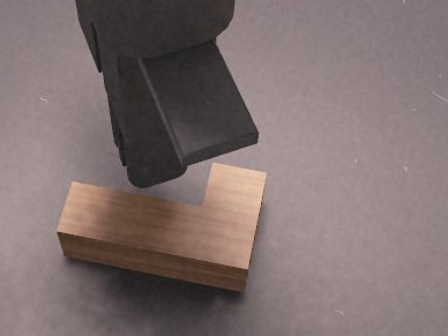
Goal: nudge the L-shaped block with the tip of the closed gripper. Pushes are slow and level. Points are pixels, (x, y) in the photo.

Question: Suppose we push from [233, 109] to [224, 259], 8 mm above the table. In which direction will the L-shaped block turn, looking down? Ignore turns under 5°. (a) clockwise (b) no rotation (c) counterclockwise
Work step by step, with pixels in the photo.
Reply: In the photo, it goes mostly down.
The center of mass is at [174, 229]. Projected to the push's height, it's at [175, 233].
The push's line passes right of the center of mass.
Pushing down, right of the center of mass, turns it clockwise.
Answer: a
